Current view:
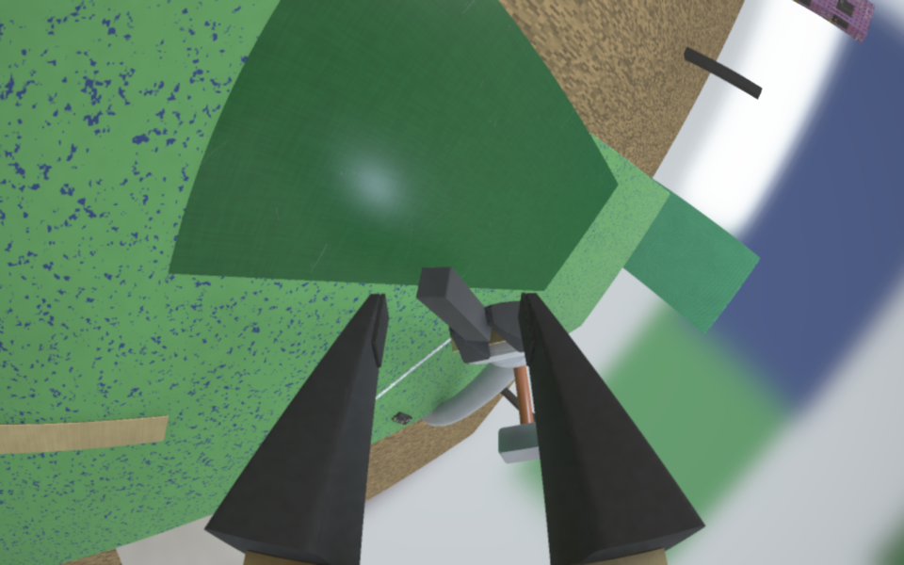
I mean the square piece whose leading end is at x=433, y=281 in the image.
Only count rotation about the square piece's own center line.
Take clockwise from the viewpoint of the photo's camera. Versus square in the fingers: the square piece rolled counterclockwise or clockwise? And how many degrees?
Clockwise, 16°
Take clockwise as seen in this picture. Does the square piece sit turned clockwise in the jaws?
Yes
